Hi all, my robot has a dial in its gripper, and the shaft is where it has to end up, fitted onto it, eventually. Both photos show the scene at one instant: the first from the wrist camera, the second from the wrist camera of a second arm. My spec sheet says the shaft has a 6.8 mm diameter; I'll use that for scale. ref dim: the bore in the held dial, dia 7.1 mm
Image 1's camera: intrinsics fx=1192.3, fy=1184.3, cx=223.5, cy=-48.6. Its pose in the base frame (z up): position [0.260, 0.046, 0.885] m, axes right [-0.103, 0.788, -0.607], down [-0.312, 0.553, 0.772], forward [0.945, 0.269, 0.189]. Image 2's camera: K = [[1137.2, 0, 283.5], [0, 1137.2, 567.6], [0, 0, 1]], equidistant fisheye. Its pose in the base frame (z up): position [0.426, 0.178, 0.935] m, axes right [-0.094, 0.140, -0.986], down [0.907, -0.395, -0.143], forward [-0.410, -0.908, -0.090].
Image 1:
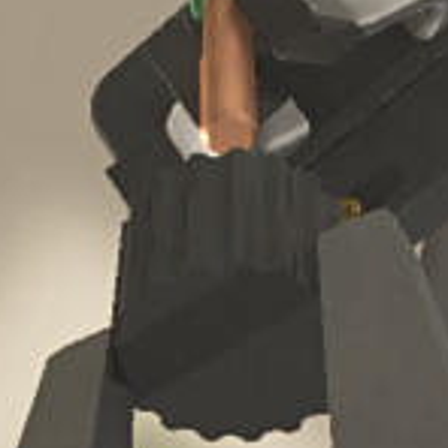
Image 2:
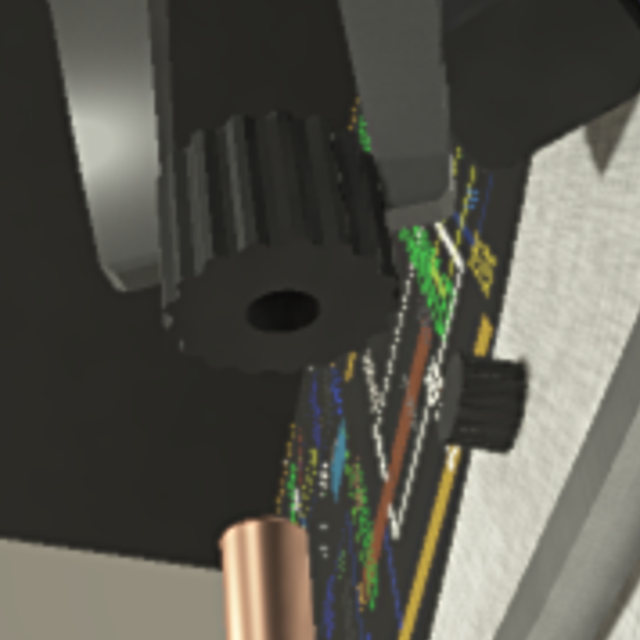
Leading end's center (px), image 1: (233,237)
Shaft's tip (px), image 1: (229,137)
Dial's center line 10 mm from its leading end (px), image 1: (234,312)
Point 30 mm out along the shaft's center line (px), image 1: (232,316)
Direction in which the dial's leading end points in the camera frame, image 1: [0.00, -0.48, 0.88]
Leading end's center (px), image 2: (283,312)
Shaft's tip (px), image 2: (263,531)
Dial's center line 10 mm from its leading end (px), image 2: (272,228)
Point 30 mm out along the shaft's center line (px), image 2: (246,239)
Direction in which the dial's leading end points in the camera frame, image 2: [0.10, 0.93, -0.36]
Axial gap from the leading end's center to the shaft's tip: 23.4 mm
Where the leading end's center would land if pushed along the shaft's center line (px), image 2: (300,543)
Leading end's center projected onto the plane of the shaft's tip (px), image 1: (230,107)
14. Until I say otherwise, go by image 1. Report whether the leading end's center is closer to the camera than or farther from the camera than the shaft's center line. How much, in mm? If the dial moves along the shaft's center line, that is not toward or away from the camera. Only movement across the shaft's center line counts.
4.1 mm closer
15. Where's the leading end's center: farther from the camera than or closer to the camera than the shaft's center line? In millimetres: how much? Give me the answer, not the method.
4.1 mm closer
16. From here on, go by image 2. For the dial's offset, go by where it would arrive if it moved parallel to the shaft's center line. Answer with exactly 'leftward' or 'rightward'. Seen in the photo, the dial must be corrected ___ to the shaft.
leftward
